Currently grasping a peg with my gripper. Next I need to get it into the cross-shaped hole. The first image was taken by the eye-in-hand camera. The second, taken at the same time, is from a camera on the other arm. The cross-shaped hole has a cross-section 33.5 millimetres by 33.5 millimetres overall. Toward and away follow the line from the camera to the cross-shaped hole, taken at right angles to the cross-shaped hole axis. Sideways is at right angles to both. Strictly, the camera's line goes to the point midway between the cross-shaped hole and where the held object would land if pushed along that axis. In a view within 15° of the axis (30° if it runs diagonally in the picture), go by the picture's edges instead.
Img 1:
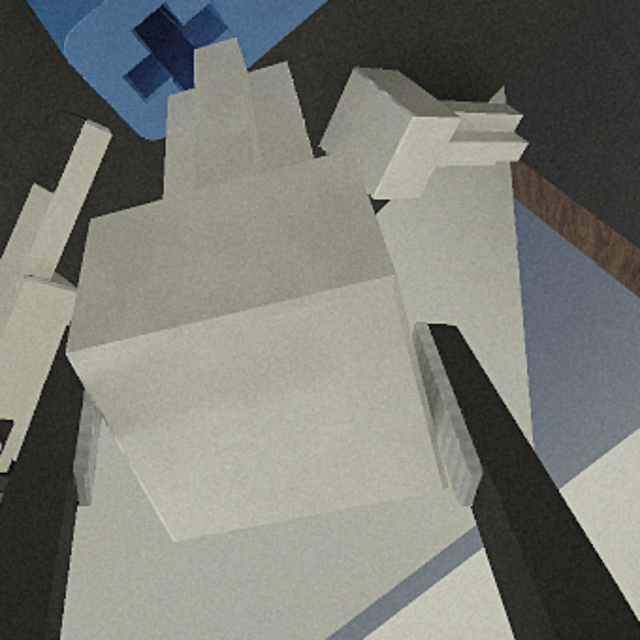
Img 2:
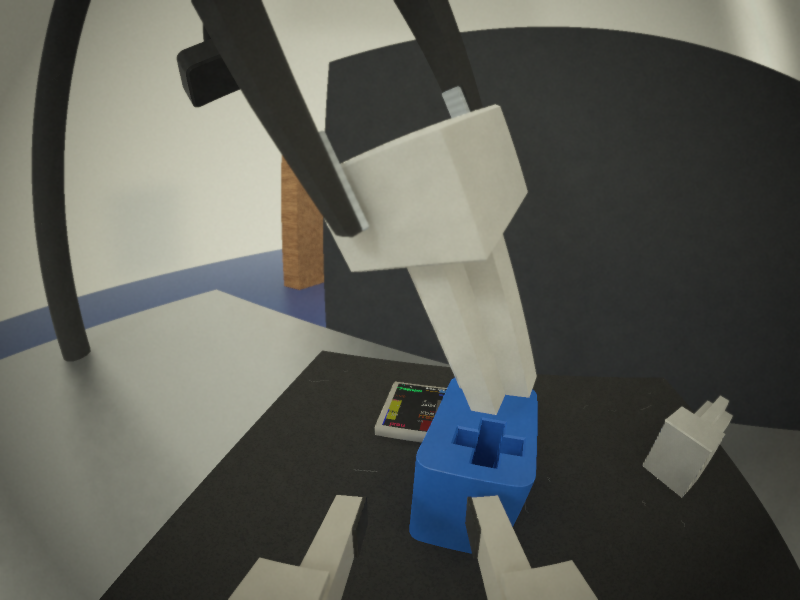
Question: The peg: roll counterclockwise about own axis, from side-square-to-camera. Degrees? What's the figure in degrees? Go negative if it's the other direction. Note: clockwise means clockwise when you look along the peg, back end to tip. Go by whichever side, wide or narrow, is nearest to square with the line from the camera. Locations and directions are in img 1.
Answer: 11
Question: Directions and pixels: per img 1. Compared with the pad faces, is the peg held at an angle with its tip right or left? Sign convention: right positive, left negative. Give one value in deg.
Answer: 0
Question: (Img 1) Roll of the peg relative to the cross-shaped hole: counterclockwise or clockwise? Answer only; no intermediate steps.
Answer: Clockwise
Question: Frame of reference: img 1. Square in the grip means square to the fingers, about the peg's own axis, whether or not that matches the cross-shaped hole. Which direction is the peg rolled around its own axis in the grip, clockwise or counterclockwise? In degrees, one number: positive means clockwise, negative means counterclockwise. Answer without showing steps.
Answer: -18
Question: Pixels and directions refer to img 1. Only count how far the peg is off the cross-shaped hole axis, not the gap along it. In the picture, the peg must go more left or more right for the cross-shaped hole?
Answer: More left
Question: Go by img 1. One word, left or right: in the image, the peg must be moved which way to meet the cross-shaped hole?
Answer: left
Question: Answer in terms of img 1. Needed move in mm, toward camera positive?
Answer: -1.7 mm
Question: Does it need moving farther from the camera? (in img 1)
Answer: Yes.
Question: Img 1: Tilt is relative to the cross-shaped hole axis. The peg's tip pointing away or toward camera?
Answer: away
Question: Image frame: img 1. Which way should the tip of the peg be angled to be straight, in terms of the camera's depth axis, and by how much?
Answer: Toward the camera, 21°
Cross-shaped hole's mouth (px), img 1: x=179, y=52
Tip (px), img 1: x=232, y=94
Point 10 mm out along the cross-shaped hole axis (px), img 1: x=193, y=68
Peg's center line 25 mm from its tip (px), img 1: x=238, y=142
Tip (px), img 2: x=498, y=384
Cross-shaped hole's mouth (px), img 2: x=489, y=441
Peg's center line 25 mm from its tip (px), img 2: x=485, y=343
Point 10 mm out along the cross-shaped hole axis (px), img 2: x=493, y=425
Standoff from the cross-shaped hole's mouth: 3.10 cm
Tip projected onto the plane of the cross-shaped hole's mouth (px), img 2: x=486, y=436
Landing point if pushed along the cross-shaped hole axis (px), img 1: x=183, y=43
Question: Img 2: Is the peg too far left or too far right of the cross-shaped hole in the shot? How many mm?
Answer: Left, 2.0 mm
